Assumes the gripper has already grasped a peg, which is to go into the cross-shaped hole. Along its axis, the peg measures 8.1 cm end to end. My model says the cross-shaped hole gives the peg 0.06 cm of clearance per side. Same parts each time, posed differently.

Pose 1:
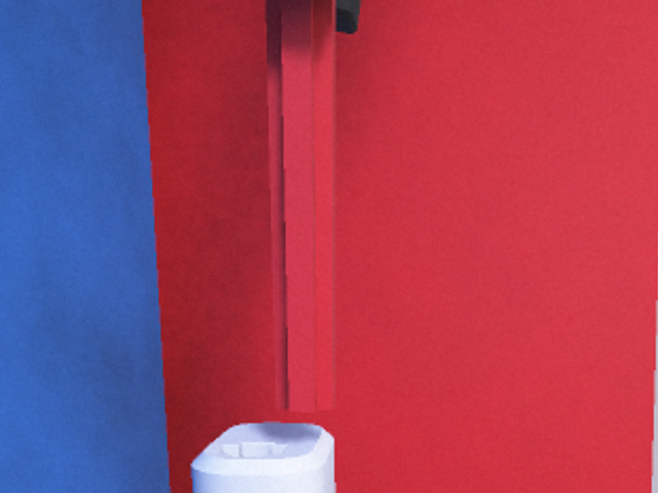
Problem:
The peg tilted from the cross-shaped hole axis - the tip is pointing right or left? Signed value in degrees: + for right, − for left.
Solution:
-1

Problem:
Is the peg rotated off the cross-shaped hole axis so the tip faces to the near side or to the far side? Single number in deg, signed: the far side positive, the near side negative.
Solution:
-1

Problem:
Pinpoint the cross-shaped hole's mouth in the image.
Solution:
[251, 449]

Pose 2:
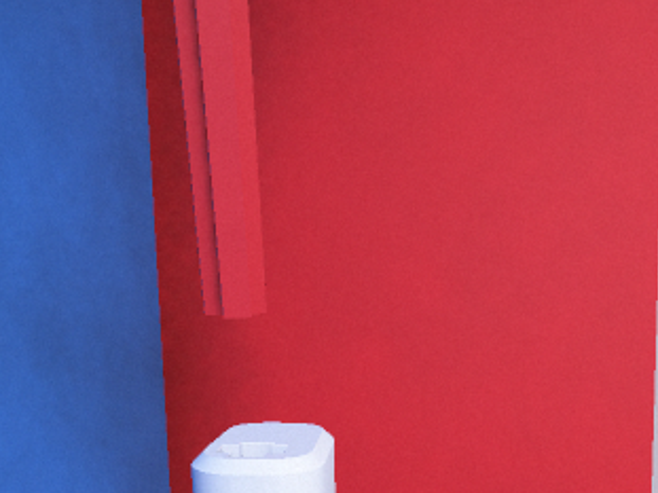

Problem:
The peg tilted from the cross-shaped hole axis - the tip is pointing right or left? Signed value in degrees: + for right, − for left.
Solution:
+1

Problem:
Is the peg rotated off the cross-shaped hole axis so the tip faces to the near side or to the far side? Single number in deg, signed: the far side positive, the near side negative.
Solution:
+10

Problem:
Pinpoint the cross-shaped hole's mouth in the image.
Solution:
[251, 449]

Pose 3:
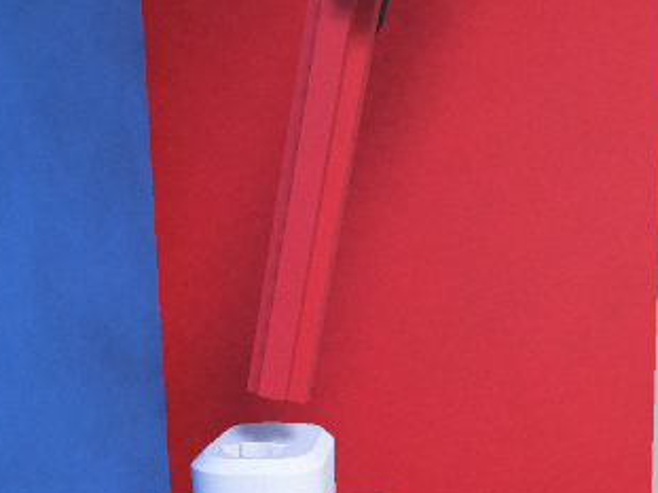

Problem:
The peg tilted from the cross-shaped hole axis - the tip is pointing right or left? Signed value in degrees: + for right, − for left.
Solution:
-12

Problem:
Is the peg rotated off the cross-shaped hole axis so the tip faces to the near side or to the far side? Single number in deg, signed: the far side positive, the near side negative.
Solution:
0

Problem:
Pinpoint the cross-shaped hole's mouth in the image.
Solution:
[251, 449]

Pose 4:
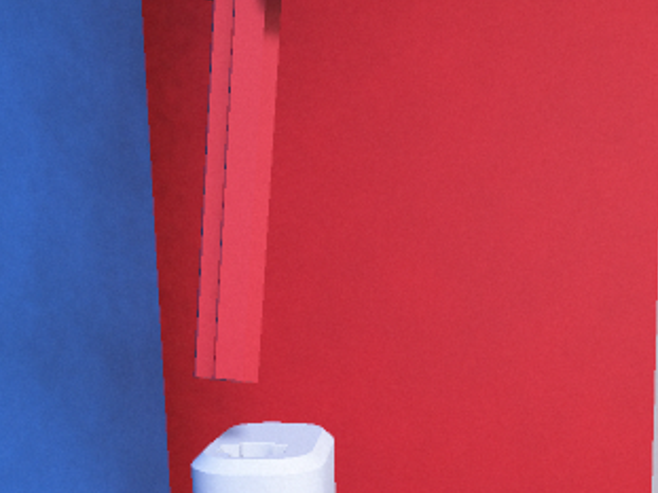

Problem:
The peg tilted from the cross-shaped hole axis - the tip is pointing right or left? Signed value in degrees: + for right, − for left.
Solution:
-6

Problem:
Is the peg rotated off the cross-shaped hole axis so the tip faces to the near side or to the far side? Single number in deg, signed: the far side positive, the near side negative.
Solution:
-9

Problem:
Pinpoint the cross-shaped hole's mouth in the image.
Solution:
[251, 449]

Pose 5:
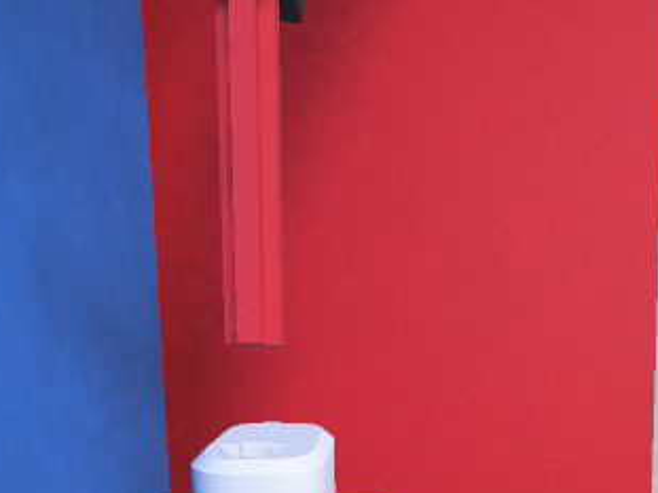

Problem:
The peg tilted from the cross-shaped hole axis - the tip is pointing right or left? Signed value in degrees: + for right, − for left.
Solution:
-1

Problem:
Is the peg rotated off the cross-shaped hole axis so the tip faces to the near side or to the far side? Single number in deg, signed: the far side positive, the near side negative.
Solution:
-9

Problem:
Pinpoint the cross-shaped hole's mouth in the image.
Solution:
[251, 449]

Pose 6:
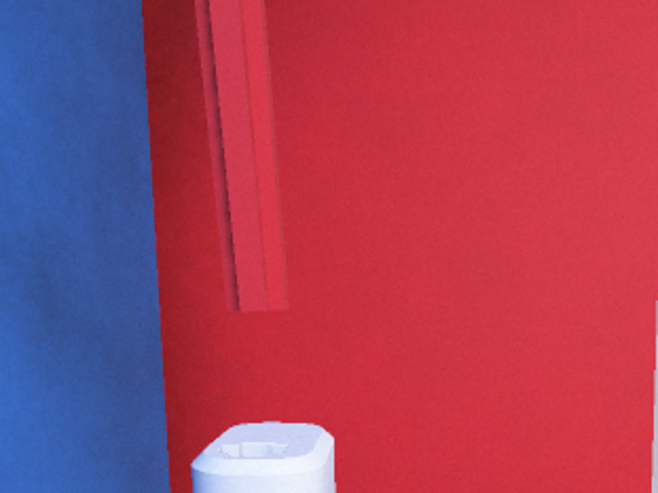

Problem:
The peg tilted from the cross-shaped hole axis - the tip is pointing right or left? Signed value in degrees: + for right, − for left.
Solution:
+3

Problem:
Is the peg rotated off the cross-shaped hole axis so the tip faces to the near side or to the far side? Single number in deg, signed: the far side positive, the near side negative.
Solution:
-1

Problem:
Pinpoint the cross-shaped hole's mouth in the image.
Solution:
[251, 449]

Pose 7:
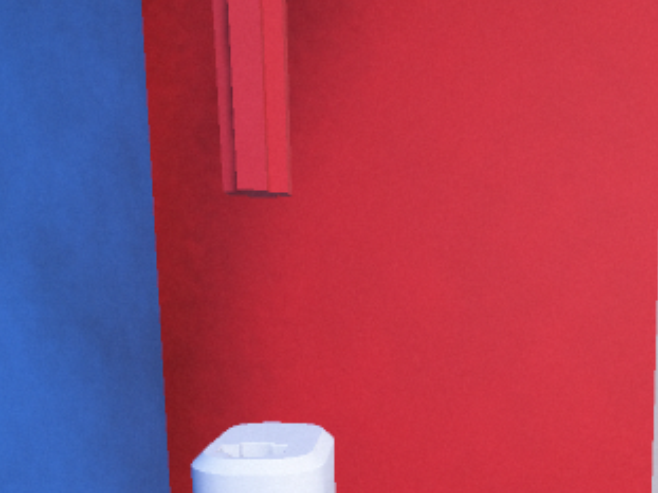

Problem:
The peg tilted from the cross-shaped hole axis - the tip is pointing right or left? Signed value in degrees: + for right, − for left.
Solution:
0

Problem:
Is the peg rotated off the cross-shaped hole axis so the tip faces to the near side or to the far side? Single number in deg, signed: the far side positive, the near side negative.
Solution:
0

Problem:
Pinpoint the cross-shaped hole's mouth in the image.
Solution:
[251, 449]

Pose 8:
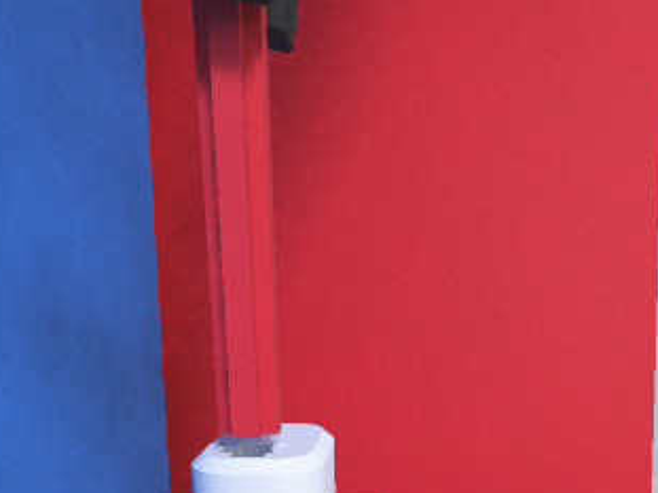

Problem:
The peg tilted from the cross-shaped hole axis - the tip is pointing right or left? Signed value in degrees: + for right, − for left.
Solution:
0

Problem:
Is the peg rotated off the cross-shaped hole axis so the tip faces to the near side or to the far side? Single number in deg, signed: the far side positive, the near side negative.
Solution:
0

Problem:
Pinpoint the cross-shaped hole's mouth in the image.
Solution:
[251, 449]
